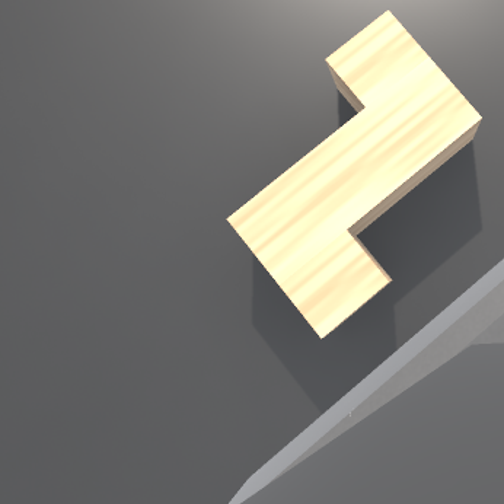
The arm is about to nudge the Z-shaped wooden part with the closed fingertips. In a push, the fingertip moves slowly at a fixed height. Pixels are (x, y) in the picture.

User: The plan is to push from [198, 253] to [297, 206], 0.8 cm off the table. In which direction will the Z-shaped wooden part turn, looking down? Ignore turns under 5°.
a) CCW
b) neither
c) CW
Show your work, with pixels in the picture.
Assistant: In the picture, it goes mostly right.
The center of mass is at [360, 175]. Projected to the push's height, it's at [362, 179].
The push's line passes through the center of mass.
Pushing right, through the center of mass, slides it with almost no turn.
Answer: b
